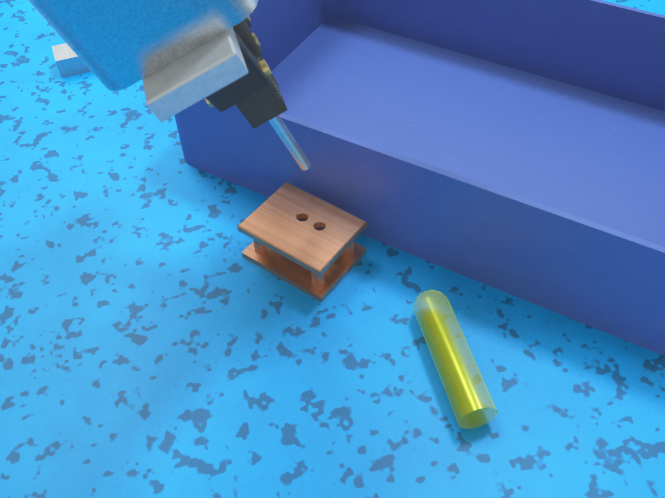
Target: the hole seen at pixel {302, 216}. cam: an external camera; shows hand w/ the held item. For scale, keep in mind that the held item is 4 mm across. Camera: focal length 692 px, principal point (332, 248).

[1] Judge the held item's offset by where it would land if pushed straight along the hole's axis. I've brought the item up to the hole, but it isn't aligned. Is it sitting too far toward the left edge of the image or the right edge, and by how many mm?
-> The right edge, 2.7 mm

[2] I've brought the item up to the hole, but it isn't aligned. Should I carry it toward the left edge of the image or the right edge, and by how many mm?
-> The left edge, 2.7 mm

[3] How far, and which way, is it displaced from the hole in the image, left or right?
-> 2.7 mm right

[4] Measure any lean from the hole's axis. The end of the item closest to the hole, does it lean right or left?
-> It leans right.

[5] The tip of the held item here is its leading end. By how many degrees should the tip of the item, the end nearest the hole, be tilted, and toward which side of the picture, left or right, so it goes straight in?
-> 22° to the left

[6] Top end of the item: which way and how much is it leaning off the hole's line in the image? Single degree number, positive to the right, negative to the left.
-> -22°

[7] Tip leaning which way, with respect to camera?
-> Away from the camera.

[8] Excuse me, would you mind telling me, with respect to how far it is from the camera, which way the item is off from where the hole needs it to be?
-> Too far from the camera

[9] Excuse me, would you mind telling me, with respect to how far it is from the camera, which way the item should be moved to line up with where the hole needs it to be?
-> Nearer the camera
